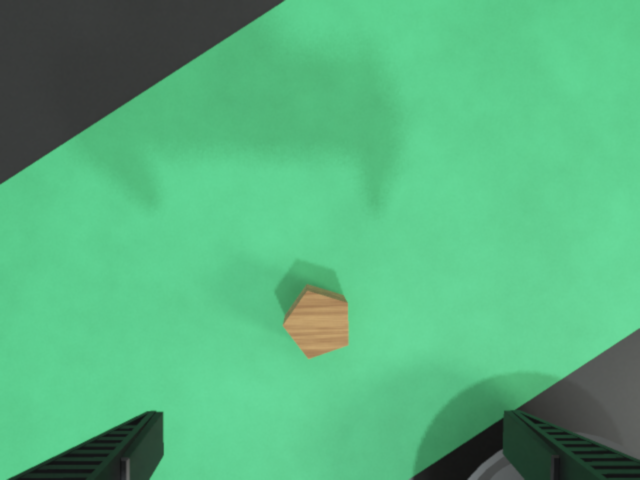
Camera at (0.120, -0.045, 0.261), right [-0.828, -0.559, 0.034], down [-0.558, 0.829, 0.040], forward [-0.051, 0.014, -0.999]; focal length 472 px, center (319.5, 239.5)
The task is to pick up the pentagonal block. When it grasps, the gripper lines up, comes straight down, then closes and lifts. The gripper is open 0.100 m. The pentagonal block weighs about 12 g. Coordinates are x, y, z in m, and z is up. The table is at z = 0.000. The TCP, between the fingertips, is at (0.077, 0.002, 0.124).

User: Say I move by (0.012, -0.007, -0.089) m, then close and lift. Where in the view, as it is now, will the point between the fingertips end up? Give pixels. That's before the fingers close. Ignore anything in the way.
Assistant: (309, 324)

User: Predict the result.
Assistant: The fingers miss it, and close on air.
